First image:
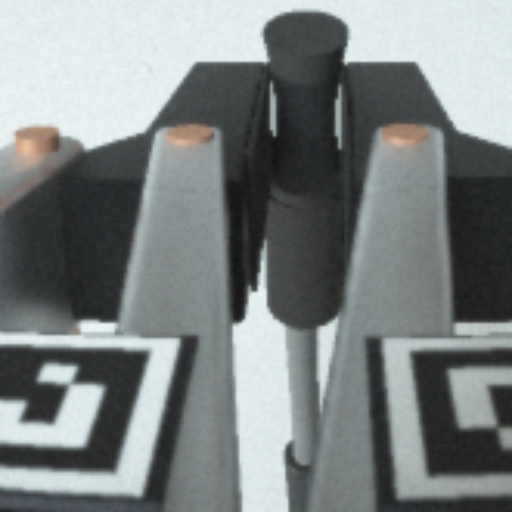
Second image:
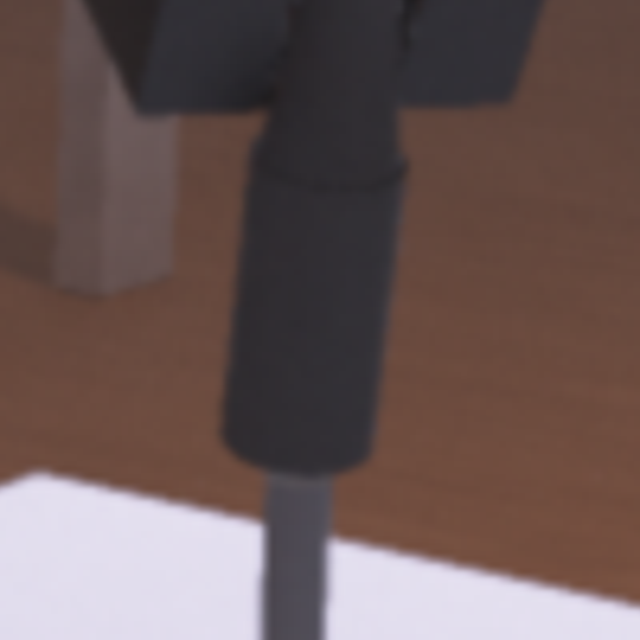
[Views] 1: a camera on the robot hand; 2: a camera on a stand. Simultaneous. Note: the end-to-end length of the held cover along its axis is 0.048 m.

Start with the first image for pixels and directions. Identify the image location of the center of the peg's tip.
x=300, y=316

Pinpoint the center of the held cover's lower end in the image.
x=305, y=301

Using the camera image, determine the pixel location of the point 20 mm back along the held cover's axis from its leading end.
x=305, y=203

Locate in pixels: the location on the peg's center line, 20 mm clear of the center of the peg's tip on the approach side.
x=297, y=244

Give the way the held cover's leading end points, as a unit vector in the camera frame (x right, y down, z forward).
[-0.01, 0.81, 0.58]

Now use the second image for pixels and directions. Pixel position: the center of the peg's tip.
x=299, y=477

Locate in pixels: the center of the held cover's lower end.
x=296, y=443

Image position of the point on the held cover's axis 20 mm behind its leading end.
x=323, y=205

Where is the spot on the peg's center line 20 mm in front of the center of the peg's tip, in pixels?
x=310, y=222

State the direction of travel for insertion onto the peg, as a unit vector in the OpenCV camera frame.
[-0.03, 0.97, 0.24]

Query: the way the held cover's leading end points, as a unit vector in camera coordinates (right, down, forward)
[-0.08, 0.89, 0.44]

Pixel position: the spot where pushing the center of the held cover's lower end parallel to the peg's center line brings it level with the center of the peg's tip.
x=294, y=481

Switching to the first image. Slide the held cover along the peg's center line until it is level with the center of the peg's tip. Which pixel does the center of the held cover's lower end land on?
x=305, y=311

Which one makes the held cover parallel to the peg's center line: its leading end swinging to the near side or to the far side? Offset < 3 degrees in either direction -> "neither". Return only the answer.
far side

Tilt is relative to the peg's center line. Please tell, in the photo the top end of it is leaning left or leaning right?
right

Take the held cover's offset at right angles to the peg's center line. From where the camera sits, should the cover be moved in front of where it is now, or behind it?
in front

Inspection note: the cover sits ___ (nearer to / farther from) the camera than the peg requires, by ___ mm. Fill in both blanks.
Farther from, 0.9 mm

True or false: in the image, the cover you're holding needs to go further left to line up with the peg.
True

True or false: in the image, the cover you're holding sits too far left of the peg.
False
